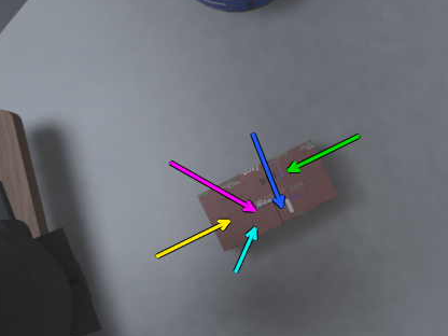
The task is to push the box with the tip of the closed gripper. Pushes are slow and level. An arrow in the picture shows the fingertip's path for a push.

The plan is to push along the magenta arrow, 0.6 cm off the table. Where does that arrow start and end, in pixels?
From (171, 163) to (253, 209)

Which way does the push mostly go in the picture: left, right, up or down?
right

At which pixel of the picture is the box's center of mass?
(269, 196)

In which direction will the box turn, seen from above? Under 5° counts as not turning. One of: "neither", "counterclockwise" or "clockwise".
counterclockwise
